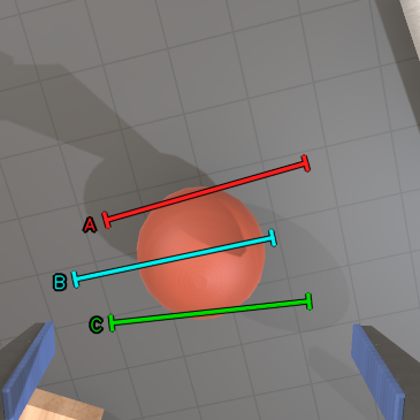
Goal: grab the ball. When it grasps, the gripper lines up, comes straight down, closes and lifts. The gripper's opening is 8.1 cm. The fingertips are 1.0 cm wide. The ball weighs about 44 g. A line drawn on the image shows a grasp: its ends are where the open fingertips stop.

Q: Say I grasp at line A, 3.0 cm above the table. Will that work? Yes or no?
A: No
